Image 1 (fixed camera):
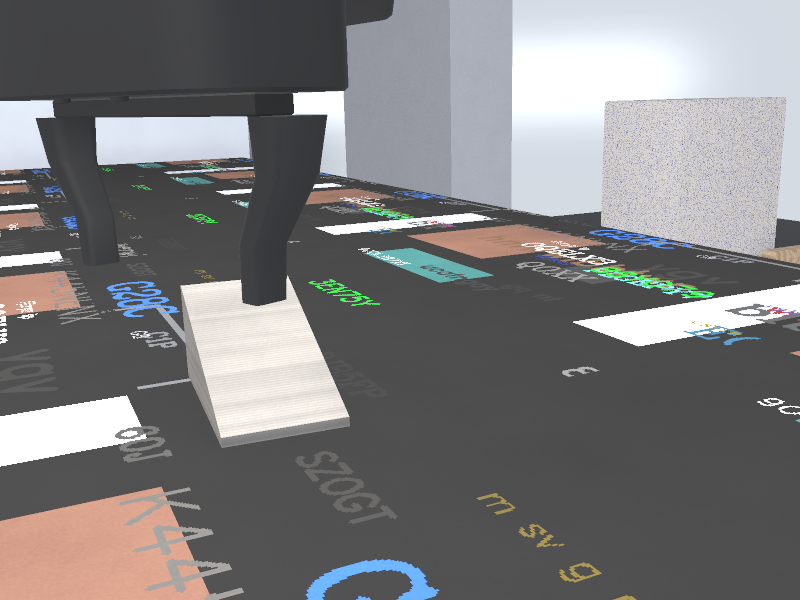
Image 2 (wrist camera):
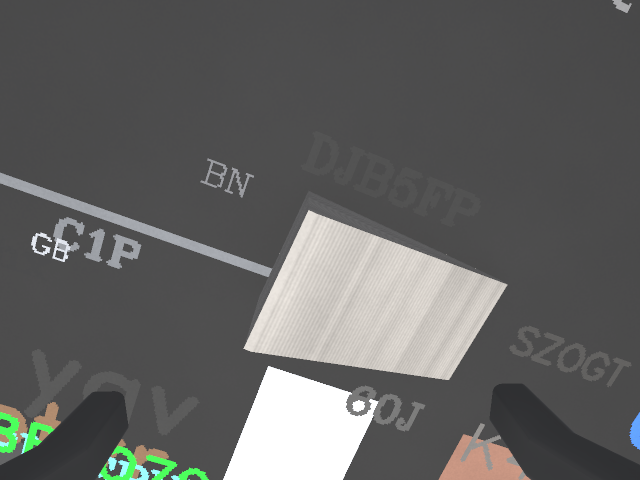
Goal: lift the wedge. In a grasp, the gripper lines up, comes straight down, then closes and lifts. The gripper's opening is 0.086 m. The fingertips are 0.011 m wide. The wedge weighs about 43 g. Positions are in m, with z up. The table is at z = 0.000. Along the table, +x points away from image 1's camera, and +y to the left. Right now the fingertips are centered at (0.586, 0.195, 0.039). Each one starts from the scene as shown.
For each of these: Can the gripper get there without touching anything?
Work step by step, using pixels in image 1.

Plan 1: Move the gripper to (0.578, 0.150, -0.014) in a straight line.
Path of the gripper's tip: (173, 279) to (317, 439)
Height above the table: 0.039 m to -0.014 m
After 0.052 m, a finger hits the wedge at (195, 374).
Answer: No.

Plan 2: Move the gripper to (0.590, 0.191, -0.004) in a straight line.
Path of the gripper's tip: (173, 279) to (198, 400)
Height above the table: 0.039 m to -0.004 m
After 0.031 m, a finger hits the wedge at (284, 391).
Answer: No.
